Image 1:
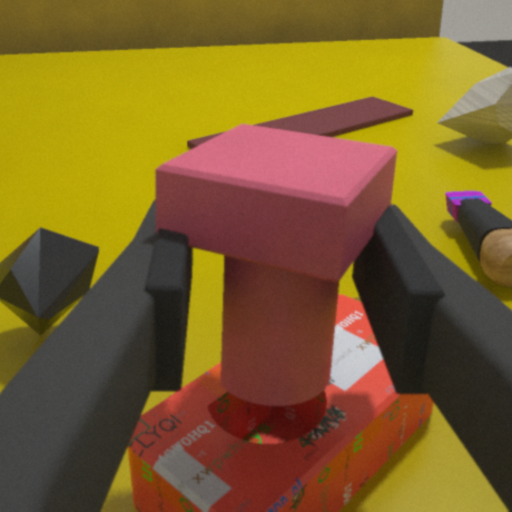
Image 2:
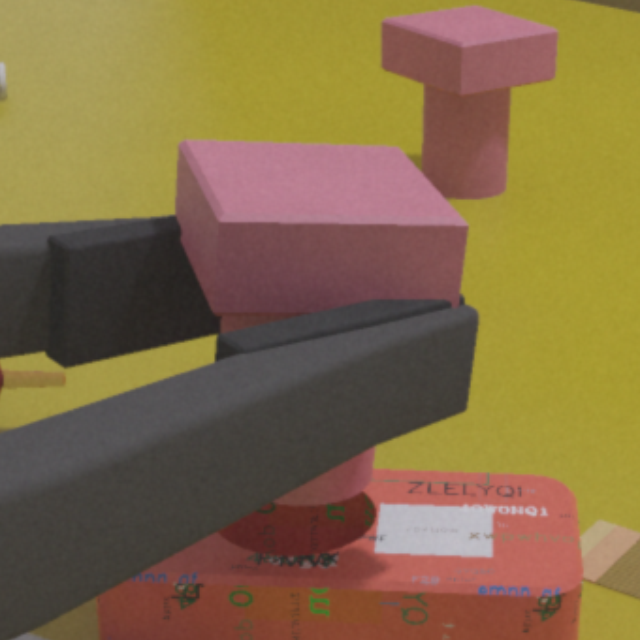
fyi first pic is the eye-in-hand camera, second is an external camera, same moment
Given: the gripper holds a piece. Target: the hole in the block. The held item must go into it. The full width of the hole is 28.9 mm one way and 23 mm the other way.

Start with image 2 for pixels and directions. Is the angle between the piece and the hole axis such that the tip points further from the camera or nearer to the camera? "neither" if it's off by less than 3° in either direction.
neither
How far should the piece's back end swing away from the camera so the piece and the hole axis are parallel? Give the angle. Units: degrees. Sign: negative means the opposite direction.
-1
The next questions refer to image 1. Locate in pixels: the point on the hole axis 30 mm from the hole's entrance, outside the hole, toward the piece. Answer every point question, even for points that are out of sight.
(267, 292)
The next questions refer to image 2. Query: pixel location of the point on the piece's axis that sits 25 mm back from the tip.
(304, 332)
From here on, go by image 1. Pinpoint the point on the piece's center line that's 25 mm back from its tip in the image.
(277, 271)
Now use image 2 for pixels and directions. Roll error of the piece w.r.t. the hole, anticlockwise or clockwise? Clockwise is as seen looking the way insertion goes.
Anticlockwise
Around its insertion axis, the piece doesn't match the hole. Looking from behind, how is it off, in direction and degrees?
Counter-clockwise by 19°
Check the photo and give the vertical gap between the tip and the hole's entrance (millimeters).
9.8
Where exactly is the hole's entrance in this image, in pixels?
(294, 512)
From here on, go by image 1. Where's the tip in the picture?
(271, 367)
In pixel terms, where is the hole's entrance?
(266, 397)
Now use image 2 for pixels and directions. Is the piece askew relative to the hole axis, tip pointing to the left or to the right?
Left
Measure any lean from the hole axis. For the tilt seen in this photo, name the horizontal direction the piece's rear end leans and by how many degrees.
Right, 5°
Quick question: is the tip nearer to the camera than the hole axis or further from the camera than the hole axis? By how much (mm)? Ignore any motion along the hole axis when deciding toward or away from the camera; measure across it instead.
1.4 mm nearer
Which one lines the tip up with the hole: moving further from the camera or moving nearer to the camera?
Further
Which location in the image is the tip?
(293, 467)
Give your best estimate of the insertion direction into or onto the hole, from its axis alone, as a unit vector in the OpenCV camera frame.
[-0.04, 0.90, 0.43]
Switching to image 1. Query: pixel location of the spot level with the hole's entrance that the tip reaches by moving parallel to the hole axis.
(271, 400)
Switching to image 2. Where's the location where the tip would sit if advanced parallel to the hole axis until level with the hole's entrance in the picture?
(293, 516)
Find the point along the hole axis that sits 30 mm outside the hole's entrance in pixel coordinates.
(292, 356)
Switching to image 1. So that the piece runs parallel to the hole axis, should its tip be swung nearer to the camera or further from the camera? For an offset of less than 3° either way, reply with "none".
Further
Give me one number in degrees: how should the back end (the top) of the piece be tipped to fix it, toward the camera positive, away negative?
+5°
